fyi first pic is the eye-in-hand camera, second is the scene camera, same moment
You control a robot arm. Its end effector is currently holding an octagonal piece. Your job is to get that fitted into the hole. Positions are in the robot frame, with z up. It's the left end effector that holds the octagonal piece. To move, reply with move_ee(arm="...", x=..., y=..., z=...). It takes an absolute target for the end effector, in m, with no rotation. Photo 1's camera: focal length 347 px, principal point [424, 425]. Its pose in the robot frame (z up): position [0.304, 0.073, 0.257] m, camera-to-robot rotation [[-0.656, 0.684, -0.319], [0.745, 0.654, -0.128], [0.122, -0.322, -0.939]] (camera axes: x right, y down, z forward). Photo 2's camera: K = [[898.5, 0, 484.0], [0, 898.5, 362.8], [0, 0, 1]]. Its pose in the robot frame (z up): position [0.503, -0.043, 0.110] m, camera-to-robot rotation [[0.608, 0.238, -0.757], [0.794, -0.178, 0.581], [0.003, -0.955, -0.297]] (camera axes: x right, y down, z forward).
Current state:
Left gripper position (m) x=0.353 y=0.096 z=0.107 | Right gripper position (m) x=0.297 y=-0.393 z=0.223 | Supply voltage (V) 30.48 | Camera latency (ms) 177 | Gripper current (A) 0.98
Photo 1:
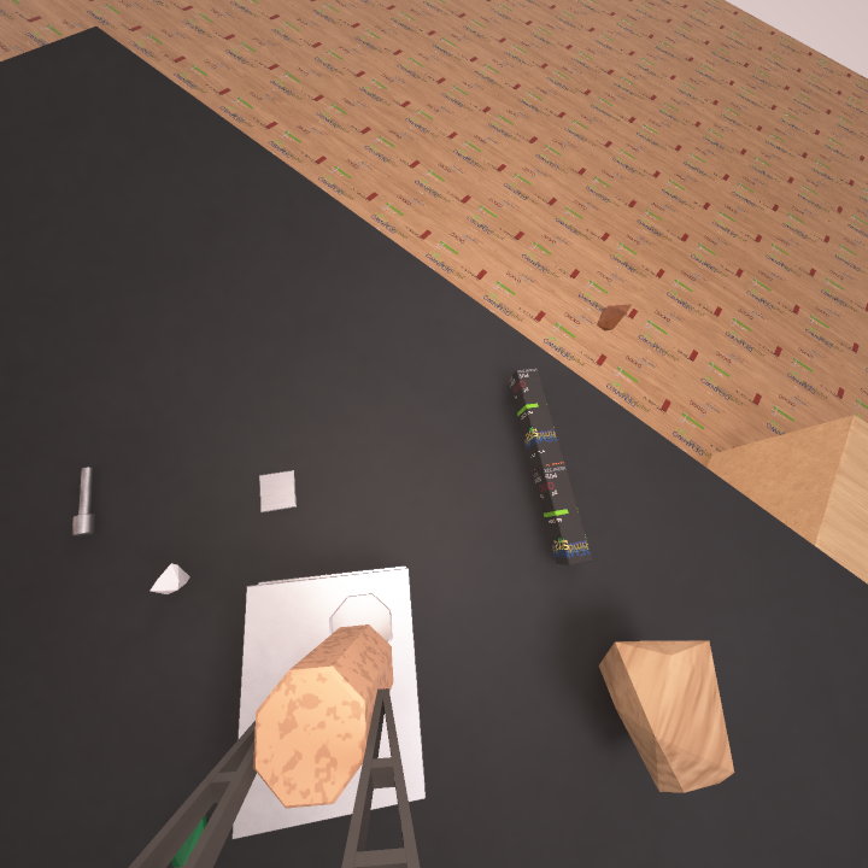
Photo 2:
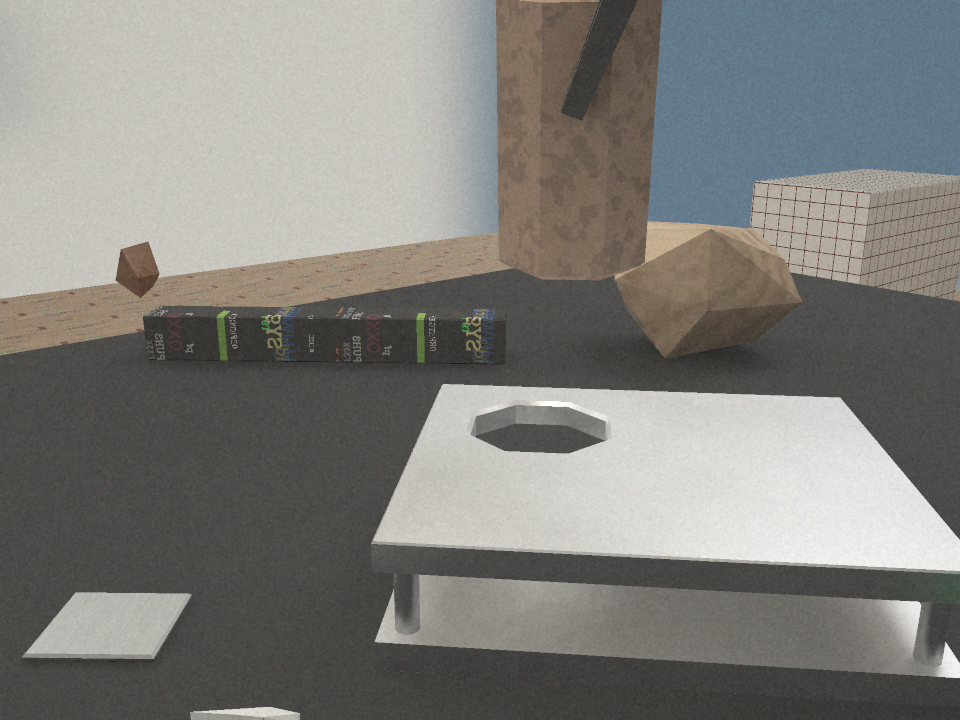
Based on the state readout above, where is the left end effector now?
x=0.353 y=0.096 z=0.107
